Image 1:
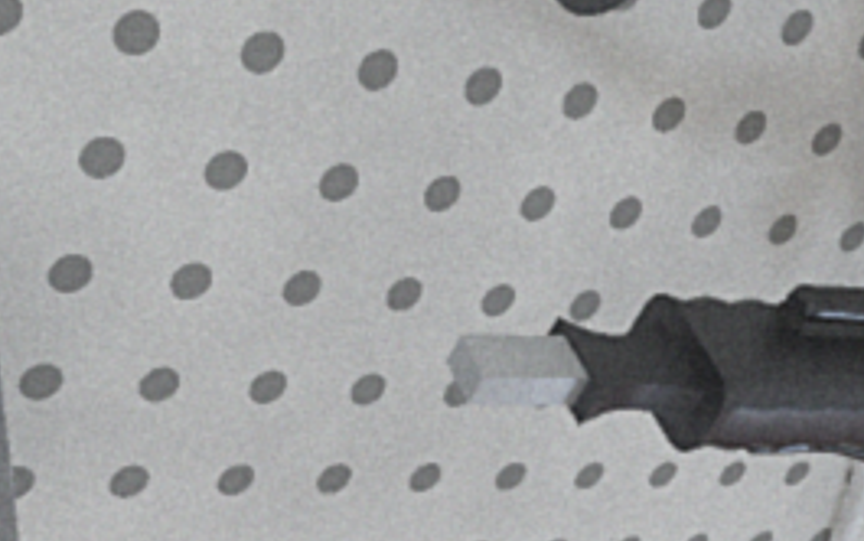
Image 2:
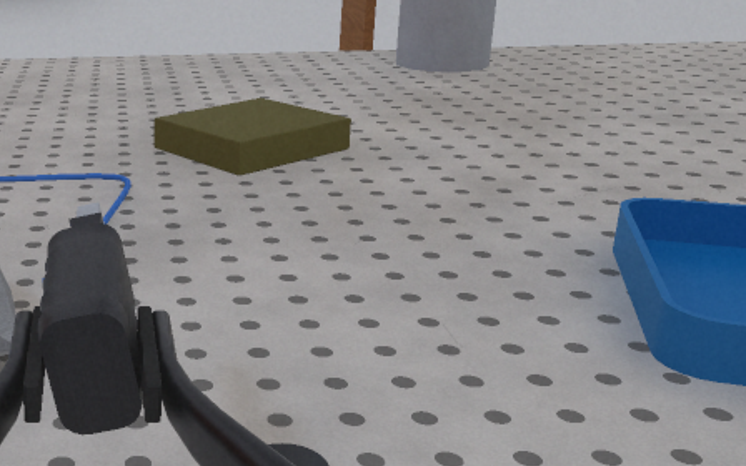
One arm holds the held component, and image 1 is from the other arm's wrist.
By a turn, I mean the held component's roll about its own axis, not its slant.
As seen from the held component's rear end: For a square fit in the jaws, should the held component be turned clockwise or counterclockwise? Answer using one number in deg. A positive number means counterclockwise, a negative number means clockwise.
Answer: -12

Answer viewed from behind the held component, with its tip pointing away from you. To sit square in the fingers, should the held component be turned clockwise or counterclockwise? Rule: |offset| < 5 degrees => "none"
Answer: Clockwise

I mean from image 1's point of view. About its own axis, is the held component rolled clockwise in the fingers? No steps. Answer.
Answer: Yes

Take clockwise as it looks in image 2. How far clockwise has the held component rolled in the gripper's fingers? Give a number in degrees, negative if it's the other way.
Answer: -12
